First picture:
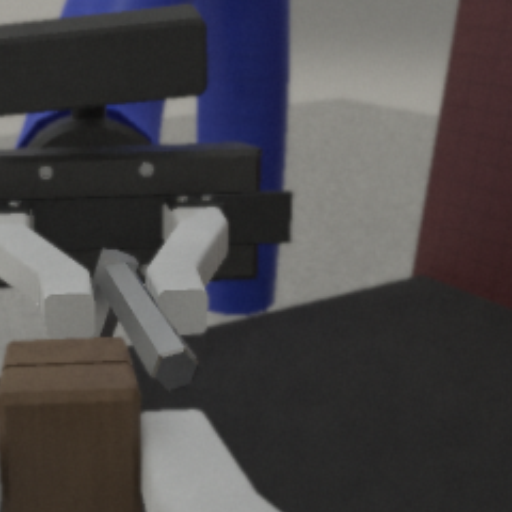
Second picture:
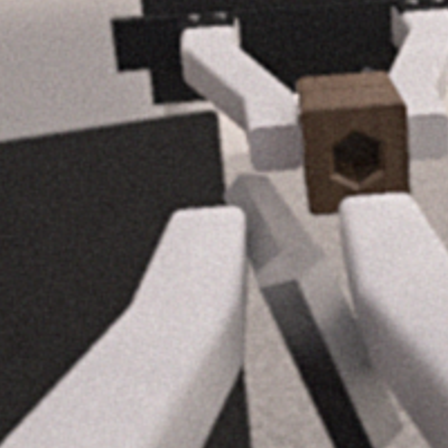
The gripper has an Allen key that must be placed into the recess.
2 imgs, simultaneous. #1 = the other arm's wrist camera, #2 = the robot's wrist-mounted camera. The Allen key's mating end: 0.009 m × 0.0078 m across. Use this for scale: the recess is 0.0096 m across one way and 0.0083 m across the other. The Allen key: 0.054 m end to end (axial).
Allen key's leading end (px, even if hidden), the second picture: (250, 196)
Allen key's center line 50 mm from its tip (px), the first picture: (113, 273)
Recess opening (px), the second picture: (357, 160)
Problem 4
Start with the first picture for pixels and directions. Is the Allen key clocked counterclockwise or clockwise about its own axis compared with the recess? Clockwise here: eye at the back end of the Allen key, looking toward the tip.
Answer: Counterclockwise
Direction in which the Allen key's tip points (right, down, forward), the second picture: [-0.17, -0.13, 0.98]
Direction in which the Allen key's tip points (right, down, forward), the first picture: [0.19, 0.41, -0.89]
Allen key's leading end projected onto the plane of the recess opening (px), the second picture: (251, 170)
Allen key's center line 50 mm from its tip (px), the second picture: (307, 303)
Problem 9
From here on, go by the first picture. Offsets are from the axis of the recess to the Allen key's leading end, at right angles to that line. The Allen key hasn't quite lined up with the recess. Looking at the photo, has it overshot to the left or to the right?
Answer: It has overshot to the right.
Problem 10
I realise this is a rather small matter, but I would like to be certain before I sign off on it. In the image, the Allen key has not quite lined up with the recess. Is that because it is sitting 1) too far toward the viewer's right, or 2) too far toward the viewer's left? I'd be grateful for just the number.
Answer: 1
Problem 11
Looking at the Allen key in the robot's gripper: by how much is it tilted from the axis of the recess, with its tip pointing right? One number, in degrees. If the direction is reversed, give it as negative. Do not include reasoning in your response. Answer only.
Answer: 7
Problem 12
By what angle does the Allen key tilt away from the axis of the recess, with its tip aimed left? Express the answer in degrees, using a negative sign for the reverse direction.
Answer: -7
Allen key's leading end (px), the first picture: (176, 371)
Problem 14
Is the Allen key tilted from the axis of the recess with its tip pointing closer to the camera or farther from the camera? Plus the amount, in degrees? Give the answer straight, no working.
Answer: Farther, 9°
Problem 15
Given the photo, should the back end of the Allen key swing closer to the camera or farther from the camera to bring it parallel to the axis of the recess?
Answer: Farther
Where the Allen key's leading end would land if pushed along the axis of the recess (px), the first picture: (187, 396)
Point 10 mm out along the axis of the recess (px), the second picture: (363, 180)
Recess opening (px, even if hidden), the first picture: (68, 399)
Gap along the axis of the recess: 12.3 mm
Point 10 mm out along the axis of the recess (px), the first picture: (67, 377)
